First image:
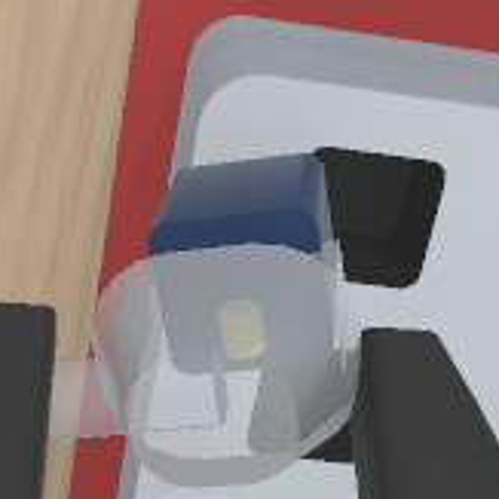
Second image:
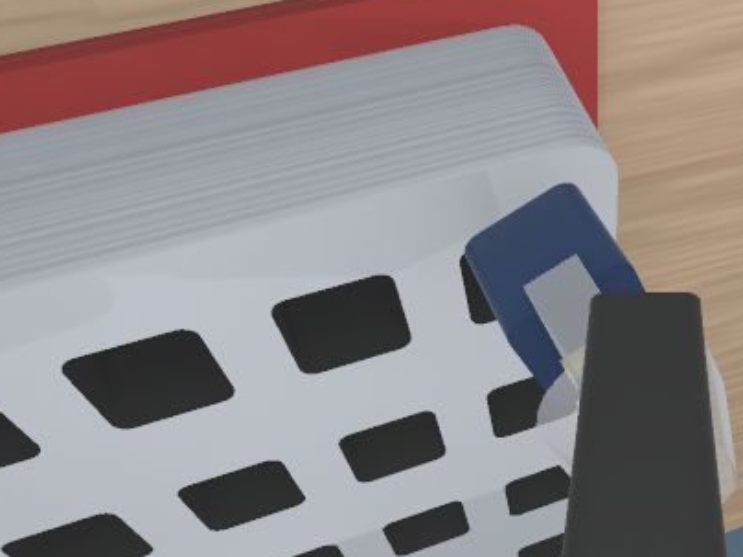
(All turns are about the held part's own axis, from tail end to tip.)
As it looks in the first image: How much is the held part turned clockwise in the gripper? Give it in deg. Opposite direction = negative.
-15
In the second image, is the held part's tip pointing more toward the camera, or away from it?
away
